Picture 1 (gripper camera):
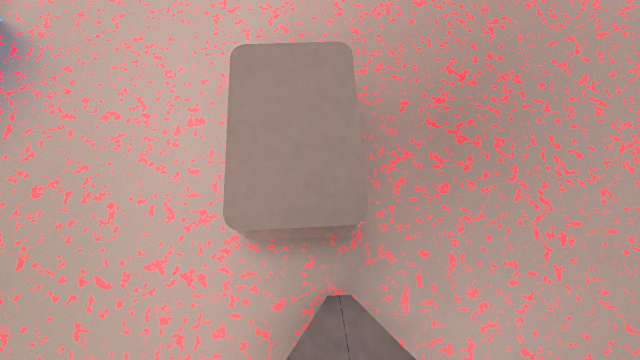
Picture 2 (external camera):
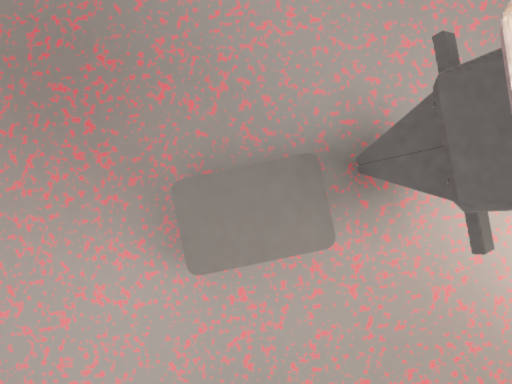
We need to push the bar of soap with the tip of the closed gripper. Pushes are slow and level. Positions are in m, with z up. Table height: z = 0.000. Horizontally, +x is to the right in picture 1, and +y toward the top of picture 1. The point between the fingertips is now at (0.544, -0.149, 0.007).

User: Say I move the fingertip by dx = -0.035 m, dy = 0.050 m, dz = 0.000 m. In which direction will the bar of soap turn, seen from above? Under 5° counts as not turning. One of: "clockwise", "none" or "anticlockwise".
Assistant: clockwise

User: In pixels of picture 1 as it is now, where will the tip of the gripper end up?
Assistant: (259, 187)
